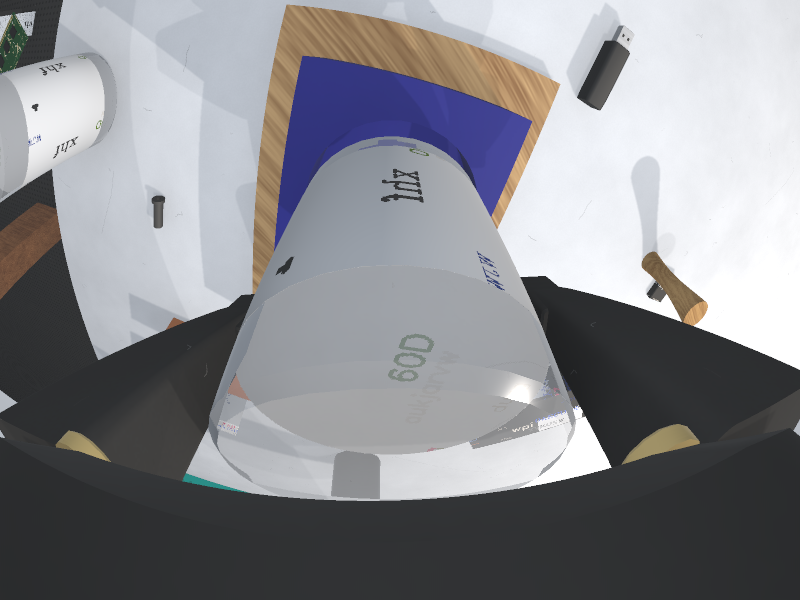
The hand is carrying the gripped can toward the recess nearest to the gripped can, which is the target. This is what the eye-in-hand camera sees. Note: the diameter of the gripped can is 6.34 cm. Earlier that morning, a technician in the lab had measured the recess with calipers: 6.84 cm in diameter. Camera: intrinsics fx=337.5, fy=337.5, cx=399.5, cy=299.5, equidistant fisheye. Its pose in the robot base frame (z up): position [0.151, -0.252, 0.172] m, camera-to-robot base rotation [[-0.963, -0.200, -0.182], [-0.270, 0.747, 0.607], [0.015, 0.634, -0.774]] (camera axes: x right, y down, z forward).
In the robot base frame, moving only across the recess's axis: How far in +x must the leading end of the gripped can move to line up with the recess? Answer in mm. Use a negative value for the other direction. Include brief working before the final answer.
Move right ≈ 0.0 mm, along [-0.97, -0.24, 0.00]
Move away from the camera ≈ 0.0 mm, along [-0.24, 0.97, 0.00]
x: 0.0 × -0.97 + 0.0 × -0.24 = 0.0 mm
Answer: 0.0
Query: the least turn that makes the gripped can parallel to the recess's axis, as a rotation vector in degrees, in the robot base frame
[2, 1, 0]
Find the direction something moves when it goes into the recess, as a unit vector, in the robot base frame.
[0.00, 0.00, -1.00]
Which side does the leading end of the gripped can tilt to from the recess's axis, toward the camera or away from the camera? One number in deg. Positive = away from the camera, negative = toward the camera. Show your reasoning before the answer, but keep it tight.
If it were straight, the gripped can would be seen about 26° from end-on
It's seen about 28° from end-on
Its back end leans 28 - 26 = 2° away from the camera, so its leading end points toward the camera
Answer: -2
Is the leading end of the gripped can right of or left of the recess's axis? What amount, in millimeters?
0.0 mm
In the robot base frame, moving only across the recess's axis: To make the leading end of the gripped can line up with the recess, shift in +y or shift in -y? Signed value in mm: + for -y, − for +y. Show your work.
Move right ≈ 0.0 mm, along [-0.97, -0.24, 0.00]
Move away from the camera ≈ 0.0 mm, along [-0.24, 0.97, 0.00]
y: 0.0 × -0.24 + 0.0 × 0.97 = 0.0 mm
Answer: 0.0
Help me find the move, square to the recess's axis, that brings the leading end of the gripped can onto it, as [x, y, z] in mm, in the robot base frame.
[0.0, 0.0, 0.0]
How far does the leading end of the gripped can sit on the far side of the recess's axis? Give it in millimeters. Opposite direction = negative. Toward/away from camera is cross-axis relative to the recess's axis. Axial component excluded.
0.0
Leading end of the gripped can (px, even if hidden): (391, 221)
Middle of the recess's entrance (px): (391, 205)
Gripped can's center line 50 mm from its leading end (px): (391, 321)
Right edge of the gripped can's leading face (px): (472, 223)
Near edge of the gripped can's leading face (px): (392, 140)
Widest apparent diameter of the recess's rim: 171 px
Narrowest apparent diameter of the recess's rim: 155 px
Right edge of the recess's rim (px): (476, 209)
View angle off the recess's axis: 23°
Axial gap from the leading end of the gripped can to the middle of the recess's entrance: 13.7 mm
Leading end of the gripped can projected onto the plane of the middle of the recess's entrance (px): (391, 205)
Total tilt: 2°
